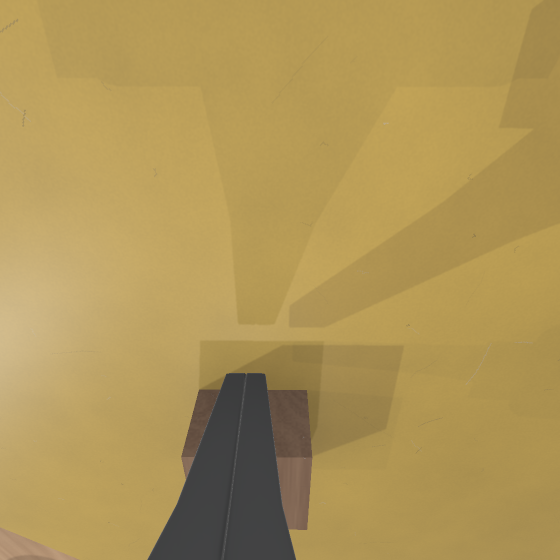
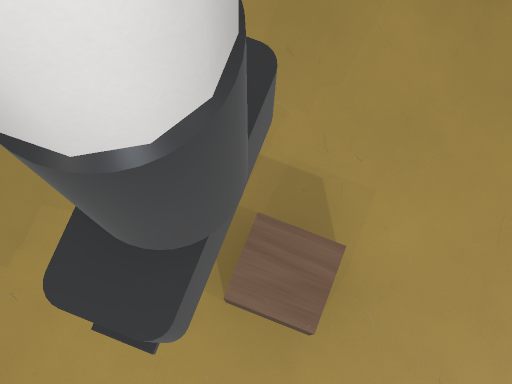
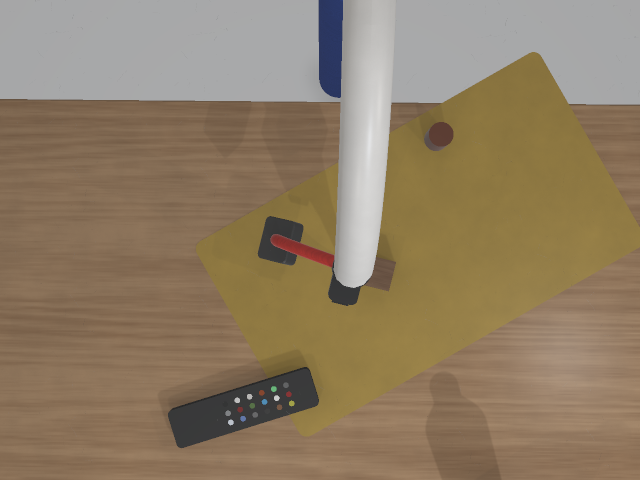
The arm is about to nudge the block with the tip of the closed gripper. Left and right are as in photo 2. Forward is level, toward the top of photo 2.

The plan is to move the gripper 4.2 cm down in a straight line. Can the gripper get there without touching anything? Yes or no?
No
